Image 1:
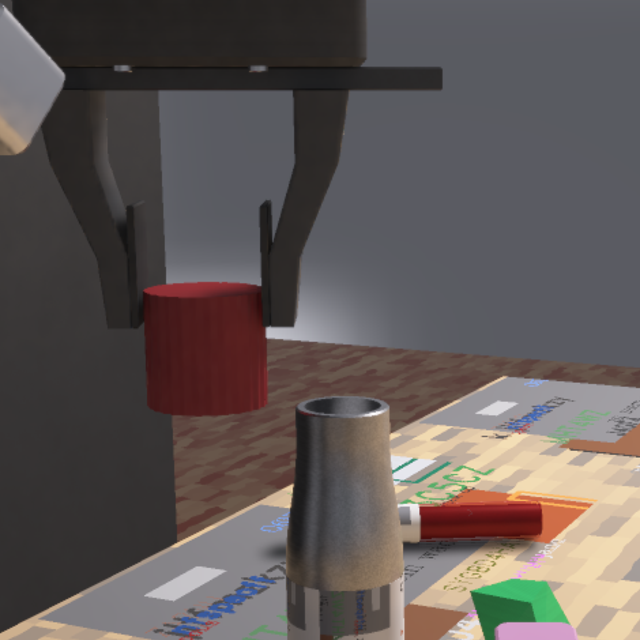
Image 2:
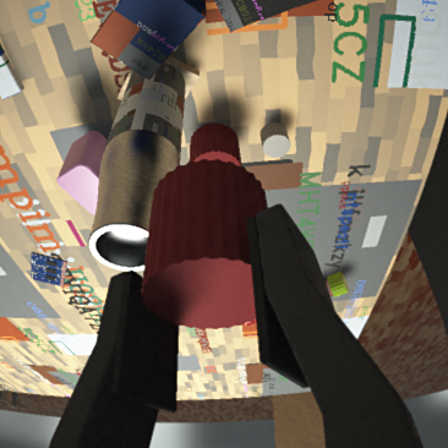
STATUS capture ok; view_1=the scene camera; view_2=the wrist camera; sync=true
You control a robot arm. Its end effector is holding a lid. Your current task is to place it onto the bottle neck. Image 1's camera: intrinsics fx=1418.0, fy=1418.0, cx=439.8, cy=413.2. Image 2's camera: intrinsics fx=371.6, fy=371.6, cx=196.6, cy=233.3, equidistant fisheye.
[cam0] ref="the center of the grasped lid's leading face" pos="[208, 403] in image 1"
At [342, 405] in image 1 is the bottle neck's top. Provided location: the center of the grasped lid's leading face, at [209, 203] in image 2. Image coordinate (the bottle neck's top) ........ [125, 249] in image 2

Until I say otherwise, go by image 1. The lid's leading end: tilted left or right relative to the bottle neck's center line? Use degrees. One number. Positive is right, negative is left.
0

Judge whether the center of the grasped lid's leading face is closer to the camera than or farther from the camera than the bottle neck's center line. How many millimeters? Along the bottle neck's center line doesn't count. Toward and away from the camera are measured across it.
closer, 1.3 mm

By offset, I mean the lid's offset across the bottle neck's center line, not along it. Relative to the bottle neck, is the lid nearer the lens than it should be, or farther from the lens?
Nearer

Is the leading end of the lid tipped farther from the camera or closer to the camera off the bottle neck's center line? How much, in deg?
0 degrees

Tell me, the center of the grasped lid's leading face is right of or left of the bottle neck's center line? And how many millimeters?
left, 37.1 mm

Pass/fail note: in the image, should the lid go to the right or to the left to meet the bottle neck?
To the right
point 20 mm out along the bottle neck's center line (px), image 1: [341, 335]
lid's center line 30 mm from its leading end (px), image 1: [204, 295]
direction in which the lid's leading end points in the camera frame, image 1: [-0.01, 0.98, 0.22]
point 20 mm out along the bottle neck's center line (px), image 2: [117, 299]
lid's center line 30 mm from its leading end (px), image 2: [210, 293]
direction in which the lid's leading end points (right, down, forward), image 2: [0.01, -0.76, 0.65]
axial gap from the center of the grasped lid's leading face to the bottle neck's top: 1.8 mm
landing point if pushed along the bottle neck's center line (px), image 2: [209, 199]
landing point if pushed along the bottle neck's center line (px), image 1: [208, 410]
